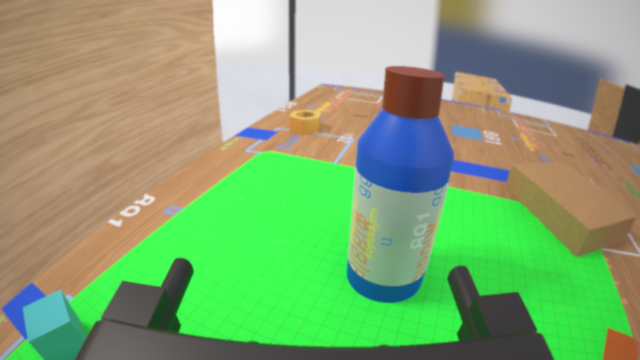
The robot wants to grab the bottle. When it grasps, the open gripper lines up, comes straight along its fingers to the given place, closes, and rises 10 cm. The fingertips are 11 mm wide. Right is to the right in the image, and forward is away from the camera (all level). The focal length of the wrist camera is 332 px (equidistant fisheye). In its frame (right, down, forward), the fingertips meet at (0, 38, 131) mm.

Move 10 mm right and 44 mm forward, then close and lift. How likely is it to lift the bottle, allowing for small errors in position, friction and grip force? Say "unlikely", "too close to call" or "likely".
unlikely

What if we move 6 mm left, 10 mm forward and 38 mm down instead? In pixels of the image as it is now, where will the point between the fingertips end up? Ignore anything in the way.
(307, 312)

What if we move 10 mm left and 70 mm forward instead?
(303, 187)
